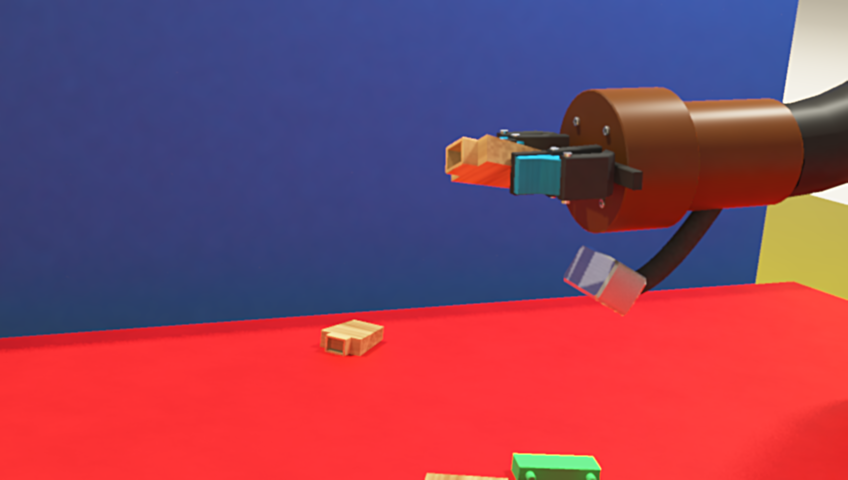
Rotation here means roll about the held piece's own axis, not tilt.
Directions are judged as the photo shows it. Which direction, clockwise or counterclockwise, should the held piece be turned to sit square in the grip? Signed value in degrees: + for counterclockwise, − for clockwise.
-28
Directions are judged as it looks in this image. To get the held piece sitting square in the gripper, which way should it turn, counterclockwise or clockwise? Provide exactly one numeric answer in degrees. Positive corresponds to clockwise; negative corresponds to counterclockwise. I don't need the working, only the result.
28
